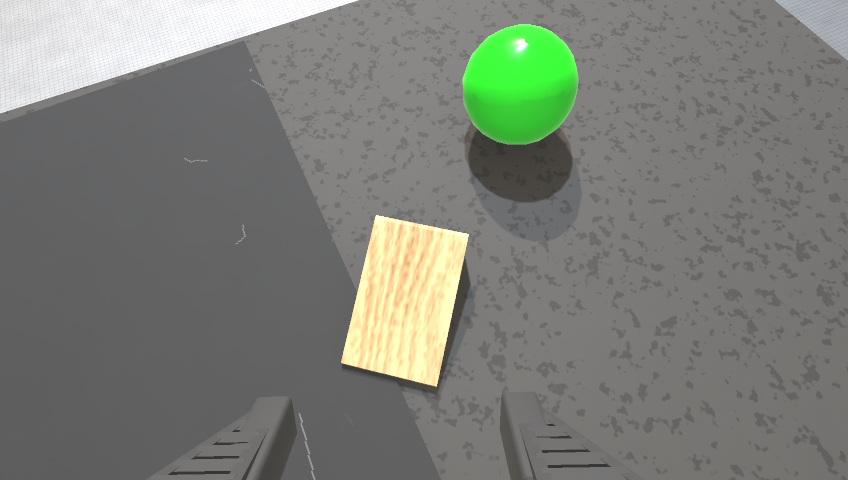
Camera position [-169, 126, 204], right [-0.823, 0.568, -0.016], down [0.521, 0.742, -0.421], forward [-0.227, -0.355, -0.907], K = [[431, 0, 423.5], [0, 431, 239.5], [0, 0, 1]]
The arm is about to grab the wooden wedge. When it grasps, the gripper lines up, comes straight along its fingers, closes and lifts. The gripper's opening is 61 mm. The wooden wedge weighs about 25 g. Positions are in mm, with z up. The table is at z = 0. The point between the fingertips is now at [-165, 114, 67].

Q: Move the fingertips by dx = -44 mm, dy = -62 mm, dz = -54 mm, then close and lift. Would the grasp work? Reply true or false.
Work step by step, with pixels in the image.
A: Open fingertips: [349, 253] and [475, 250]
Their height above the table: 13 mm
Way in: clear.
The fingers overlap it by 14 mm from their tips.
Width at the pads: 49 mm
Once gripped, the pads press on it about 5° from head-on.
Weight: about 25 g
Center of mass: [410, 284]
The pads can hold that.
Answer: true
